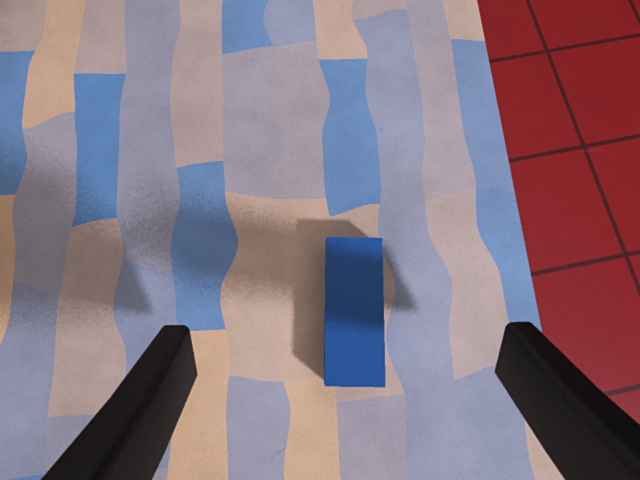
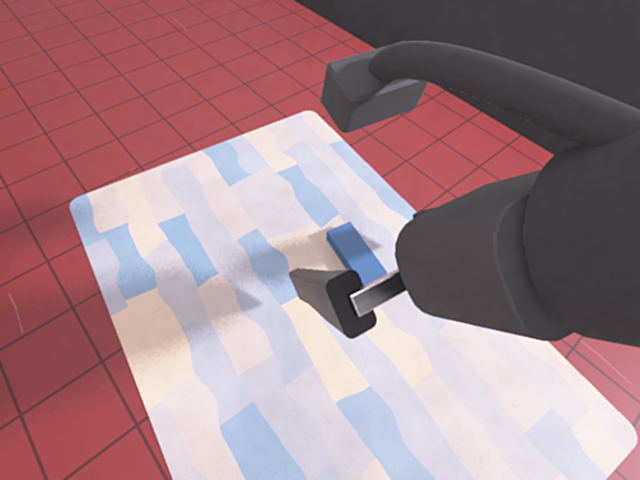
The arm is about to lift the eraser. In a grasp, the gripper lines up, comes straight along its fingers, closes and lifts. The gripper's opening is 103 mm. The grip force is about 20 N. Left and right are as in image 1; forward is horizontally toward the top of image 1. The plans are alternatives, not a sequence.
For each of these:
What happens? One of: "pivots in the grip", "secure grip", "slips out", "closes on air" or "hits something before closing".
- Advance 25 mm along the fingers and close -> secure grip
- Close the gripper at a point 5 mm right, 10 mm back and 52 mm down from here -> hits something before closing
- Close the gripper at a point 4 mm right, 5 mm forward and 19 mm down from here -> secure grip
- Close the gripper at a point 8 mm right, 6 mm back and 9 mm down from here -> closes on air
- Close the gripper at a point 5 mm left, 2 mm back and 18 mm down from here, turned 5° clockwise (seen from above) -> secure grip
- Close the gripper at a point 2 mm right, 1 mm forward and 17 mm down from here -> secure grip
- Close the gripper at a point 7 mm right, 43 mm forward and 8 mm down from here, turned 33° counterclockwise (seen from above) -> closes on air
